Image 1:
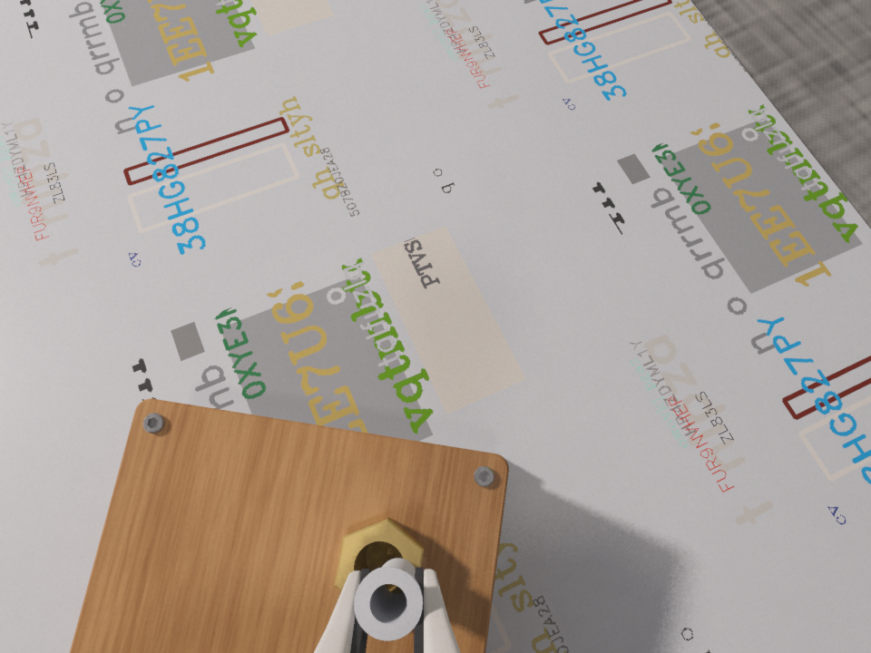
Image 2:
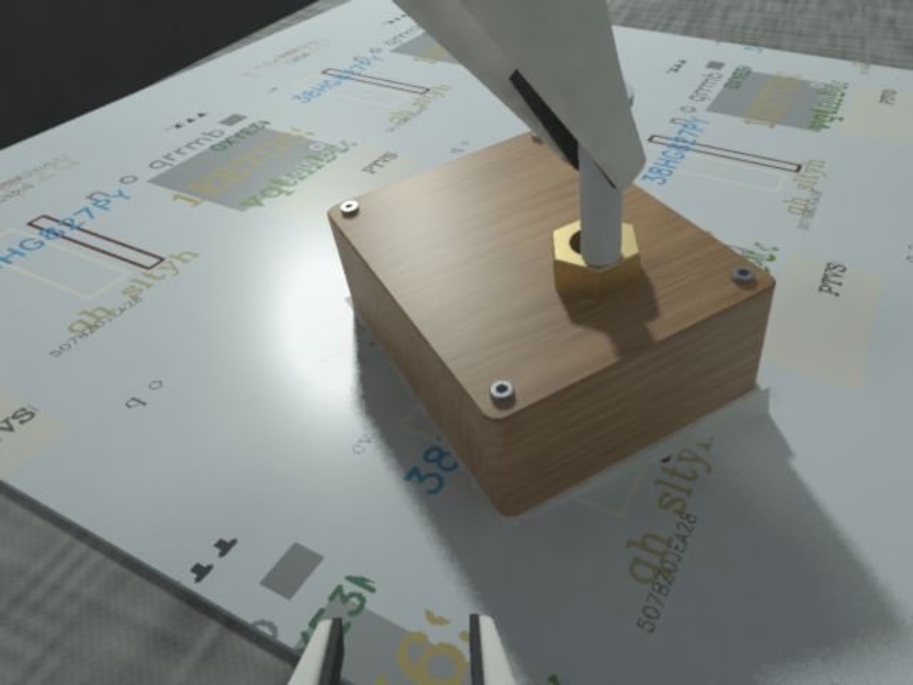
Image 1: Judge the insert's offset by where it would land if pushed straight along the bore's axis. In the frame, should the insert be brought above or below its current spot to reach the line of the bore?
Above
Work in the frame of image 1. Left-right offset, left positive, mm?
-3.9 mm
